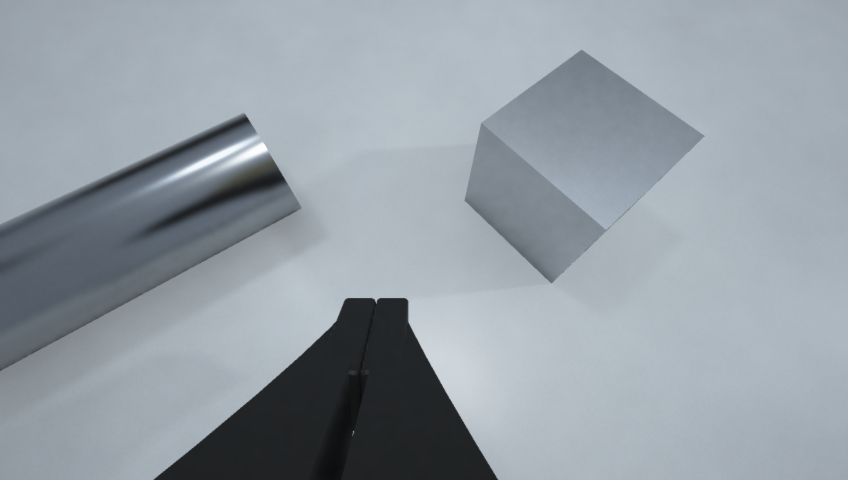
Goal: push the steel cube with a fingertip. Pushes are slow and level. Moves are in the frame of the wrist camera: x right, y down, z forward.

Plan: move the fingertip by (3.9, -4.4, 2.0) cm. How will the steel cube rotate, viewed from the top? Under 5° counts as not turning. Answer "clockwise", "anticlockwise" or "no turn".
clockwise

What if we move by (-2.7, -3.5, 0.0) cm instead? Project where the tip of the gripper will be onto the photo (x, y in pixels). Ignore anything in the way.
(264, 174)

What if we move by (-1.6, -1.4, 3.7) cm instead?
(342, 256)

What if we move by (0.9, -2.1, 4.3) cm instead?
(417, 234)

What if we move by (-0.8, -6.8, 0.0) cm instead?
(342, 37)

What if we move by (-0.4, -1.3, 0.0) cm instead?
(362, 268)
